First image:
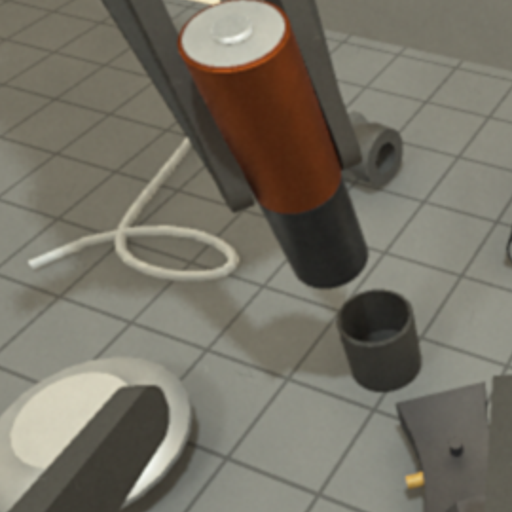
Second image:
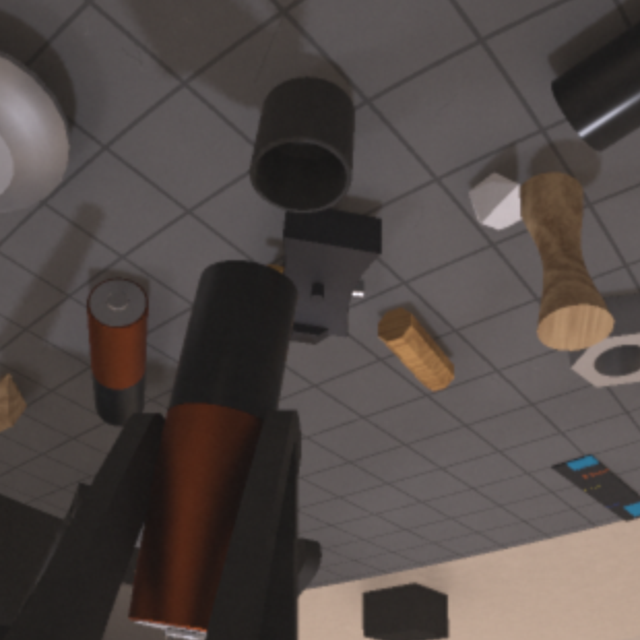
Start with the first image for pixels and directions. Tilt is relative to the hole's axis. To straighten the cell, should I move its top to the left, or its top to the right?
Top to the right
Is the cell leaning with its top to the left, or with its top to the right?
Top to the left
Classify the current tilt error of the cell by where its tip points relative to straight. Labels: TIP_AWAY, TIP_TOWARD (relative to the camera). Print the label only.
TIP_AWAY
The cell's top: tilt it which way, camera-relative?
Away from the camera.
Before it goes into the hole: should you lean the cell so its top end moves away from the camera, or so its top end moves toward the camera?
away
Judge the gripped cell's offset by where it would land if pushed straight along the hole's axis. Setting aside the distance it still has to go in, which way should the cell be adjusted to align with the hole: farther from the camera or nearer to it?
Farther
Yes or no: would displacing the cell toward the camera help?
No
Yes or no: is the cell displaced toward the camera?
Yes
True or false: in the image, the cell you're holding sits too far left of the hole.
True
